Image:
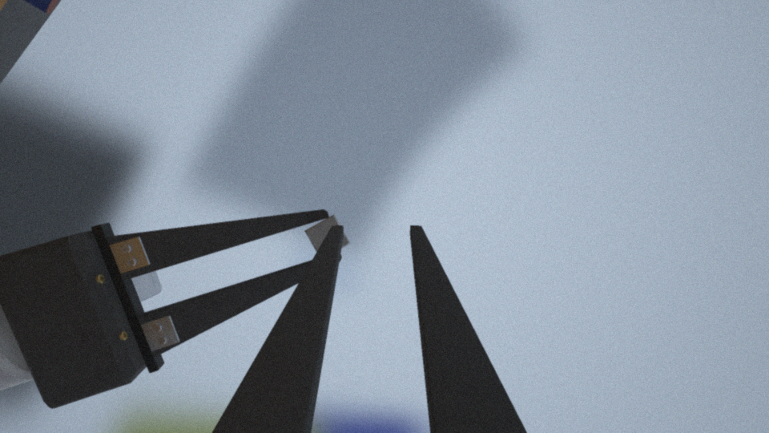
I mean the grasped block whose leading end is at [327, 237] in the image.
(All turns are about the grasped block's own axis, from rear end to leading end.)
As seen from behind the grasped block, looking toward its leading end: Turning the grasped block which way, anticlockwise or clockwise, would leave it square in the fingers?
Anticlockwise
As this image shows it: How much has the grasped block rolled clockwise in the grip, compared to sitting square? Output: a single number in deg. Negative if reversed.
-12
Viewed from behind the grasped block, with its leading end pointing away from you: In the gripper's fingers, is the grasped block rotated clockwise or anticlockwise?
Clockwise
